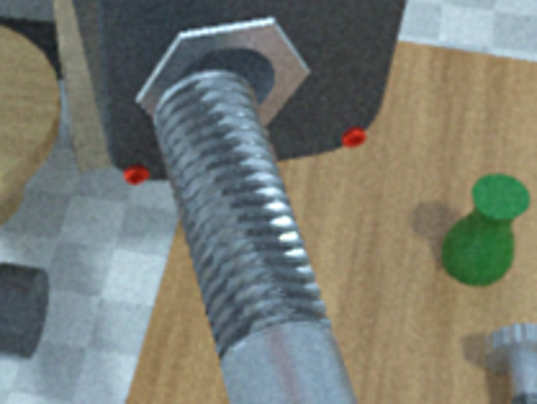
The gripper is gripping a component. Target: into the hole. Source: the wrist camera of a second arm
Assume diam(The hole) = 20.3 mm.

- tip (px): (202, 106)
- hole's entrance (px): (223, 87)
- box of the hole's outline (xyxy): [172, 47, 275, 124]
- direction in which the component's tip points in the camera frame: [-0.20, -0.85, 0.50]
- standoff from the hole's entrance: 4 mm
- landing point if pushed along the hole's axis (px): (198, 90)

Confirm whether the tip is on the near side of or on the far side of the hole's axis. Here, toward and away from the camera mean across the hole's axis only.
near side

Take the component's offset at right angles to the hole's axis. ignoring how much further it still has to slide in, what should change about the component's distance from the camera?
make it farther

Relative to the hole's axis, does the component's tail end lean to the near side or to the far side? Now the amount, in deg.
0 deg

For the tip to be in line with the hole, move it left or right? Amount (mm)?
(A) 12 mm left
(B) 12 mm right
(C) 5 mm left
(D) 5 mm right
D

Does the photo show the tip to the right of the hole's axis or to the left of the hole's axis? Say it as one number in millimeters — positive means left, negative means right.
+5
